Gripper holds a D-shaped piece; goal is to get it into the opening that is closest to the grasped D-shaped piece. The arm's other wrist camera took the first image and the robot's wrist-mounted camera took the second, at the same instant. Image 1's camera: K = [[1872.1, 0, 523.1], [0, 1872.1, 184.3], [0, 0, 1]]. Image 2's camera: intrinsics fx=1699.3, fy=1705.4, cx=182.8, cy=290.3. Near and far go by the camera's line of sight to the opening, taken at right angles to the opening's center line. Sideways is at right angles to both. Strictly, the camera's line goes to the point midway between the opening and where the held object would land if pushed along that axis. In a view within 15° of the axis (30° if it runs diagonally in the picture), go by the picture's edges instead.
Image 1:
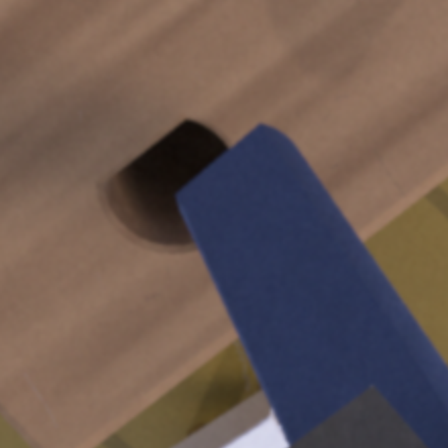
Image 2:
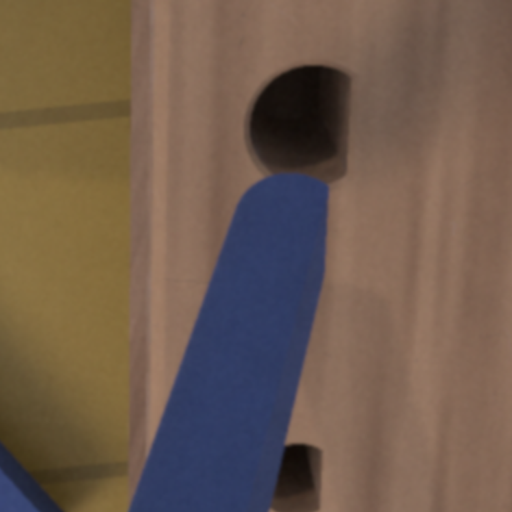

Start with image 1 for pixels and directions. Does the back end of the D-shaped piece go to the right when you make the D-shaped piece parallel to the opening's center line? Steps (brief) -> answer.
Tip at (242, 184)
30 mm back along its center line: (306, 297)
If it were straight, that would be at (214, 280)
The difference has a component of 92.3 px to the right
At about 11.72 px/mm, that's 92.3 / 11.72 = 7.9 mm
Its back end leans asin(7.9 / 30) = 15° that way, so its tip points to the left
=> no
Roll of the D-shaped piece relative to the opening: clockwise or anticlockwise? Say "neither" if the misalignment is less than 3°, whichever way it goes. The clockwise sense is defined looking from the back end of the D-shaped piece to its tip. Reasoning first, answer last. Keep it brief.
Across its tip, its midline runs from (192, 227) to (292, 141)
Matched to the opening, that would run from (192, 227) to (292, 141)
So it's rolled about 0°
=> neither
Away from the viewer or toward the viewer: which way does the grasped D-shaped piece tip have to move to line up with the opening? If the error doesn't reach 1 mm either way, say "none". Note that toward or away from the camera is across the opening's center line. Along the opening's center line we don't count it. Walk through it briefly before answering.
Image 1: tip at (242, 184), opening at (170, 183)
Image 2: tip at (292, 228), opening at (312, 127)
Let g be the gap along the axis, d the offset away from image 1's camera, and s the offset to the right in image 1
s ≈ 6.9 mm
In image 1 it looks -2.6 mm out along the axis: 0.3 g + 0.95 d - 0.06 s = -2.6
In image 2 it looks 9.3 mm out along the axis: 0.27 g - 0.95 d + 0.12 s = 9.3
Solving: g = 11.0 mm, d = -5.8 mm
=> away
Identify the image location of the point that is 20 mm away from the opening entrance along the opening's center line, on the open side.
(146, 240)
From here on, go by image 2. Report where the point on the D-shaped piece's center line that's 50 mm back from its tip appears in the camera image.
(217, 492)
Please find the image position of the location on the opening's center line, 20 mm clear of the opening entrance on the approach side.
(331, 176)
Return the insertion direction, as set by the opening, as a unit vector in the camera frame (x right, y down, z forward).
[-0.03, -0.34, 0.94]
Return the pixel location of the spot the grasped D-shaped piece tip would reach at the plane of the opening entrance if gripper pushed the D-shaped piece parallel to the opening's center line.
(284, 199)
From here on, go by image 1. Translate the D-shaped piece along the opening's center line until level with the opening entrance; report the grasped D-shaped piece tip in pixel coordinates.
(250, 156)
